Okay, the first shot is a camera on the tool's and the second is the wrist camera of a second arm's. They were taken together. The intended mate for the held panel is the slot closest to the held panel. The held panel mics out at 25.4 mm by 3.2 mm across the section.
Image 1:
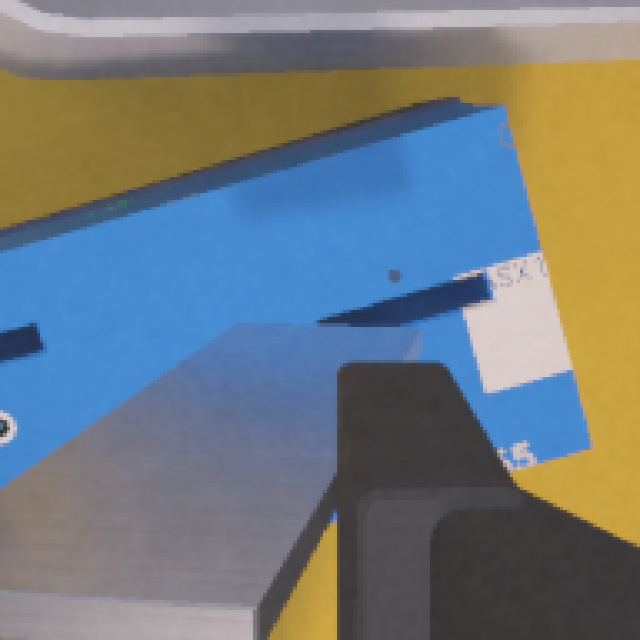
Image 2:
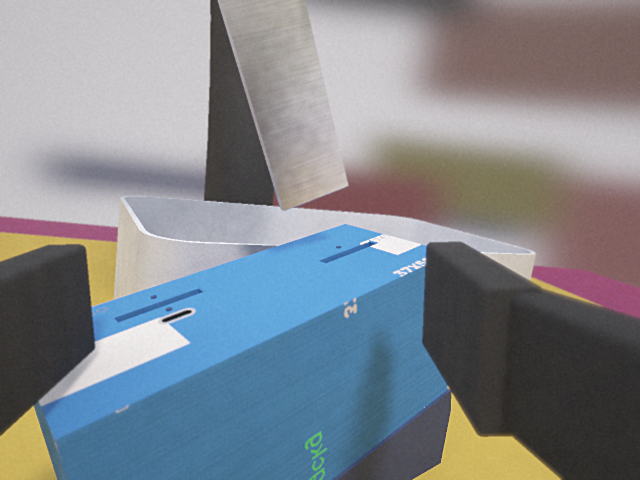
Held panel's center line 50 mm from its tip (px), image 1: [242, 427]
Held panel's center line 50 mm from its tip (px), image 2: [275, 47]
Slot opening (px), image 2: [348, 250]
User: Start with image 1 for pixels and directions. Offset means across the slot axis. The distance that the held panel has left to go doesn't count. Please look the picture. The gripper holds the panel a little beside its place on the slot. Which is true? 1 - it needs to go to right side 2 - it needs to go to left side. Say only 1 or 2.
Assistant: 1
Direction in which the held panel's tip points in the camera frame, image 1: [0.16, -0.18, 0.97]
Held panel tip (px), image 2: [315, 197]
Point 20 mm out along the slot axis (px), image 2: [346, 199]
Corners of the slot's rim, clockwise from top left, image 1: [317, 320], [484, 272], [491, 299], [325, 348]
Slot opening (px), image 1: [404, 310]
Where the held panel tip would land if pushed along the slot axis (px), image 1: [324, 310]
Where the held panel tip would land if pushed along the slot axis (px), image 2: [319, 257]
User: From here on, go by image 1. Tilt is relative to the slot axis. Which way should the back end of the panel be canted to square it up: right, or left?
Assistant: It should be canted right.
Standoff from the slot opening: 22.4 mm
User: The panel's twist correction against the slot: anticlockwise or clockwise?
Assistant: The twist correction is anticlockwise.
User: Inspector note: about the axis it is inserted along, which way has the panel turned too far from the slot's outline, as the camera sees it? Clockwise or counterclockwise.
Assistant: clockwise
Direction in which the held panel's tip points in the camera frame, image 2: [0.24, 0.89, 0.39]
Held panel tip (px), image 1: [329, 336]
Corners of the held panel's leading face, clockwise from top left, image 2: [280, 209], [344, 184], [348, 186], [283, 211]
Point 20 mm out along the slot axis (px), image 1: [416, 333]
